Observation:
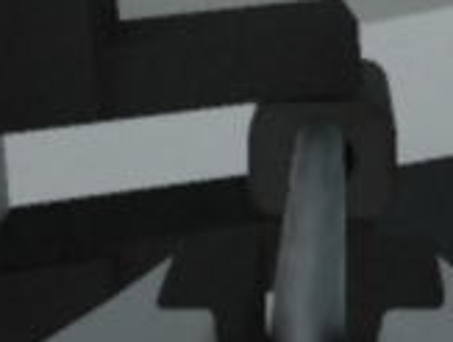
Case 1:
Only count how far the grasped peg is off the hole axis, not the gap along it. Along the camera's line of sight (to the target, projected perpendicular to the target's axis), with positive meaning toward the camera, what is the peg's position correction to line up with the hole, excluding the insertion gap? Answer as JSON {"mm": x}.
{"mm": -4.6}

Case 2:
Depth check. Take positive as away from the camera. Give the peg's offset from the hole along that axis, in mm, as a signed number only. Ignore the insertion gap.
-4.6

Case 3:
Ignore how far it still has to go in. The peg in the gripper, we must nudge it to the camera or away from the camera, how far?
Away from the camera, 4.6 mm.

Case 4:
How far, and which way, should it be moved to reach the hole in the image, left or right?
1.9 mm right

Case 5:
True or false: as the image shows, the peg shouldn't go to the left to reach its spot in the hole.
True

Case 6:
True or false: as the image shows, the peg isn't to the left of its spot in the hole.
False
